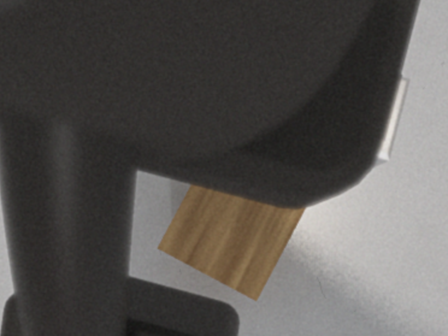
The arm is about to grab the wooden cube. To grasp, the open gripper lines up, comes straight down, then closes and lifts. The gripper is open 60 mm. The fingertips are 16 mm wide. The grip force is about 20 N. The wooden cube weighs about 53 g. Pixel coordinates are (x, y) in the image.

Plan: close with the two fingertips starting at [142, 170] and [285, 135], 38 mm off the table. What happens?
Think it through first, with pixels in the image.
Way in: clear.
The fingers overlap it by 7 mm from their tips.
They meet a corner or a slope.
That's too steep for friction to hold.
Answer: It slips out as the fingers close.
